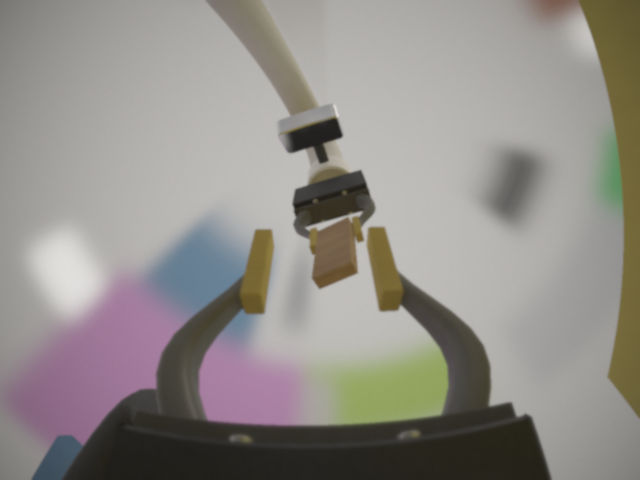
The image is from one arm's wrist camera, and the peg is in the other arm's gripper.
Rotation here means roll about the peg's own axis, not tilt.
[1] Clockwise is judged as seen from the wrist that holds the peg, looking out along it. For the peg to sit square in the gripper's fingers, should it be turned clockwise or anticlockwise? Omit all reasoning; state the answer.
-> anticlockwise
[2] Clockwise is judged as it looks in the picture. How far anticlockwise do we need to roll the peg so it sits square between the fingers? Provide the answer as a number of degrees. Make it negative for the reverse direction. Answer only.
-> -12
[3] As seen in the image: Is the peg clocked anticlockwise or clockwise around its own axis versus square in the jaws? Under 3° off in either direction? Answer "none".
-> anticlockwise
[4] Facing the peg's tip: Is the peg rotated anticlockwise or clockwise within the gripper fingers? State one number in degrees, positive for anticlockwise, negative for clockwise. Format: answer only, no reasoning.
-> 12
